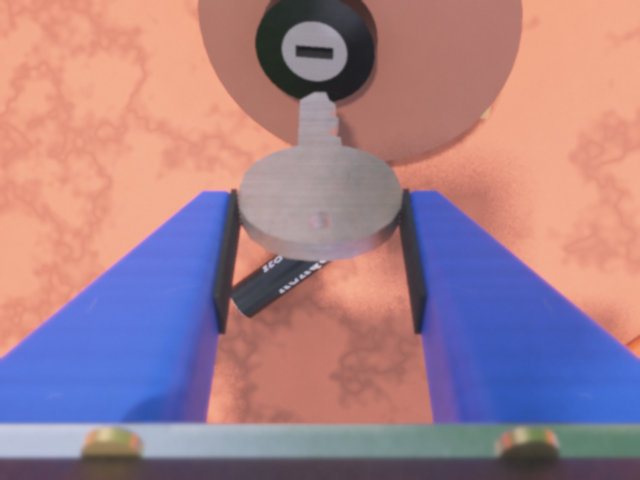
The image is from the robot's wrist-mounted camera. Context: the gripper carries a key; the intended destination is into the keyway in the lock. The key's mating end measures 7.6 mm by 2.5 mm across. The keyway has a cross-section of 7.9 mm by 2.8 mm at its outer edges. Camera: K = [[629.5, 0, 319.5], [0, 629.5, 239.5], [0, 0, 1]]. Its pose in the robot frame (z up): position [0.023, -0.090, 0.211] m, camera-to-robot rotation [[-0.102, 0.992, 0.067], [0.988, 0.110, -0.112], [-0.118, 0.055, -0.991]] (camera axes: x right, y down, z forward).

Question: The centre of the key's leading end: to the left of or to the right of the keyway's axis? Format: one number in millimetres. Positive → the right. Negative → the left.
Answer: 3.6

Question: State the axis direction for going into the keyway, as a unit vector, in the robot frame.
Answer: [-0.69, 0.00, -0.72]

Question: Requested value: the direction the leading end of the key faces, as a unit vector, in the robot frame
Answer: [-0.60, -0.16, -0.78]

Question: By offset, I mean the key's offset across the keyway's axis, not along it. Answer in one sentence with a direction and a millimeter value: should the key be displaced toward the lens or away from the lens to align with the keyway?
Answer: It should be displaced 1.4 mm toward the lens.

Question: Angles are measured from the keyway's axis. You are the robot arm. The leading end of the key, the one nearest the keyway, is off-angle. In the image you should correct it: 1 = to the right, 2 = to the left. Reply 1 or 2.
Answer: 1

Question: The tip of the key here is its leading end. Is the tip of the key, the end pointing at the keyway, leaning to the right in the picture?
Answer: No

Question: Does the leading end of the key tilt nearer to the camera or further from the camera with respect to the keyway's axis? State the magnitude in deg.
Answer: Further, 8.3°

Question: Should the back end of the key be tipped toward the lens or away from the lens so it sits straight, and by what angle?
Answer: Away from the lens, 8.3°

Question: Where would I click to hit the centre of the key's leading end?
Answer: (319,98)

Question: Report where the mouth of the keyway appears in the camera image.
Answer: (314,52)

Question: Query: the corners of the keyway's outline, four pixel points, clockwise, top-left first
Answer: (295,44), (333,47), (333,59), (295,56)

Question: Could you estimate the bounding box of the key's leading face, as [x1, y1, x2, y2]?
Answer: [314, 92, 325, 103]

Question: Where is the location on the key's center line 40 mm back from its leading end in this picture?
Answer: (319,230)

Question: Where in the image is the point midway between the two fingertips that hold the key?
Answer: (319,207)

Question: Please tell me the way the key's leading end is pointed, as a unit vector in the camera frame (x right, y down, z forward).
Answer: [0.00, -0.66, 0.75]

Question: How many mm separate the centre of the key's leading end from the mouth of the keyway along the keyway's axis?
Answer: 12.6 mm

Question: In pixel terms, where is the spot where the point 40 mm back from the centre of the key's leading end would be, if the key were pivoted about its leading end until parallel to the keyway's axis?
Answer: (279,249)
